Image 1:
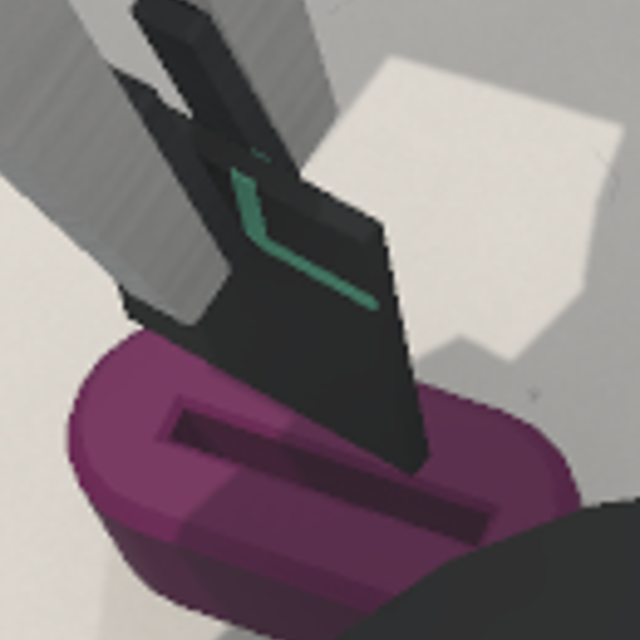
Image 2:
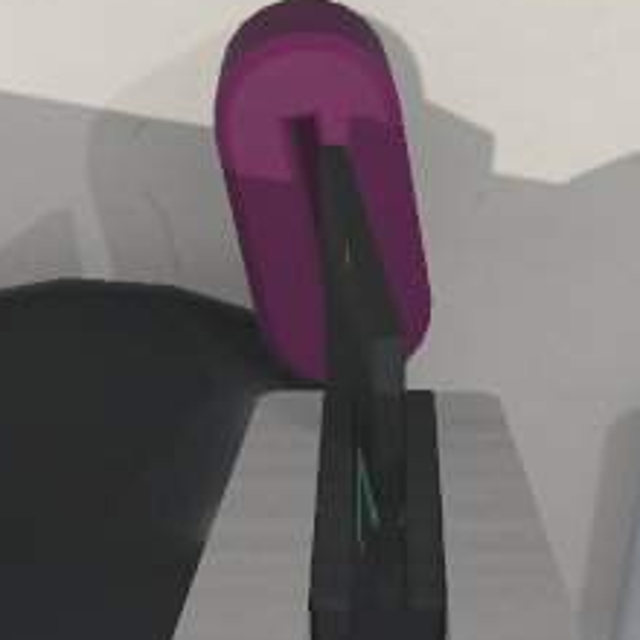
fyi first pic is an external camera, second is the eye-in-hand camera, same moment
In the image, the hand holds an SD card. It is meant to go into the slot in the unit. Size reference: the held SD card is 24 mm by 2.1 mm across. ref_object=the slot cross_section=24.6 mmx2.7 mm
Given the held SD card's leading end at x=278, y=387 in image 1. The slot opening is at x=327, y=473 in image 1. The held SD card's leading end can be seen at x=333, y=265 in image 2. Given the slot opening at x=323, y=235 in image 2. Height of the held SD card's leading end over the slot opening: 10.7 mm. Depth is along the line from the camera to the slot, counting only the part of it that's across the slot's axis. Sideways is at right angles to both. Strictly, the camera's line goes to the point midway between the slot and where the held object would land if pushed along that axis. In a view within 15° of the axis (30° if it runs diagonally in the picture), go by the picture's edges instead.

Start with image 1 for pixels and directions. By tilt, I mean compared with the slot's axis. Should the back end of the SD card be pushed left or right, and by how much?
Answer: Left, 5°
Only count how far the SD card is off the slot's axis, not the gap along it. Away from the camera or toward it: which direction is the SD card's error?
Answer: Away from the camera.
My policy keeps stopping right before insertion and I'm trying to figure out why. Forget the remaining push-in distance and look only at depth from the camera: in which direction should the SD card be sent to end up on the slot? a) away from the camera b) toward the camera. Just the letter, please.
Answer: b
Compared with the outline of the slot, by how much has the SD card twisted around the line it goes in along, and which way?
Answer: Clockwise, 9°.
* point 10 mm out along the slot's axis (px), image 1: x=298, y=412
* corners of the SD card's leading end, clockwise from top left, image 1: x=145, y=297, x=430, y=456, x=413, y=479, x=127, y=319
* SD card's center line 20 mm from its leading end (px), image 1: x=240, y=242
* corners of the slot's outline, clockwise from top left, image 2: x=286, y=123, x=314, y=117, x=357, y=340, x=331, y=344
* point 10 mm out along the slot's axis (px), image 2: x=326, y=281
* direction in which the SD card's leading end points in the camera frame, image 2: [-0.15, -0.49, 0.86]
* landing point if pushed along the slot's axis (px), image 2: x=329, y=217
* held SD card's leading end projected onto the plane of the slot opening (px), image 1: x=310, y=453
